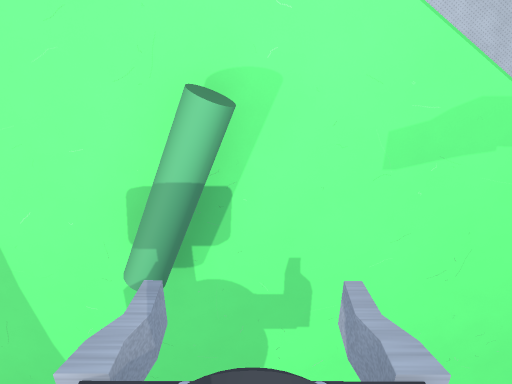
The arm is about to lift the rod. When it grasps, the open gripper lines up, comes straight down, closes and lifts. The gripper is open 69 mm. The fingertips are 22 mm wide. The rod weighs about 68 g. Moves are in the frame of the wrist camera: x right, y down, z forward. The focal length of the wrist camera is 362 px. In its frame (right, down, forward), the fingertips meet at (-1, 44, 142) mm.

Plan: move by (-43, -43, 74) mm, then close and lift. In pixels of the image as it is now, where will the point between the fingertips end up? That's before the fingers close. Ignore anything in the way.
(182, 192)

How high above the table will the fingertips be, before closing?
8 mm

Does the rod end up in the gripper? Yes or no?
Yes
